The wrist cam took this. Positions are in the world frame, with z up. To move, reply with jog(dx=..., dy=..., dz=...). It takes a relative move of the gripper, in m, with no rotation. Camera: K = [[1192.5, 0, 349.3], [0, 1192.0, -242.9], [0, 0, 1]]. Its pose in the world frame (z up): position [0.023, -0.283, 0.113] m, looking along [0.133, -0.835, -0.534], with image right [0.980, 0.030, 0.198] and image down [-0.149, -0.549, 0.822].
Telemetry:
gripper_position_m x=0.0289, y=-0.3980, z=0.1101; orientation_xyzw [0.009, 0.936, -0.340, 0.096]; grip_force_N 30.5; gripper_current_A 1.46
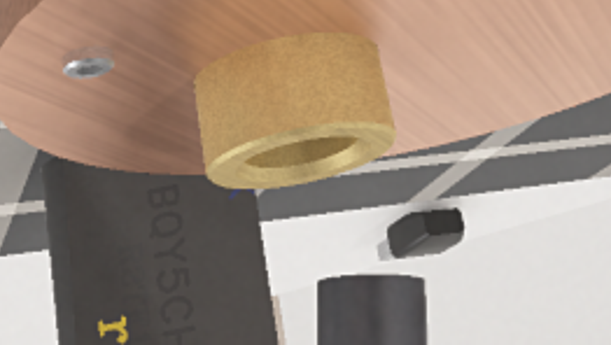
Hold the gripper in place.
jog(dx=0.0000, dy=0.0000, dz=0.0000)
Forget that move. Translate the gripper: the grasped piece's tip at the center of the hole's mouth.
jog(dx=-0.0038, dy=-0.0027, dz=-0.0118)
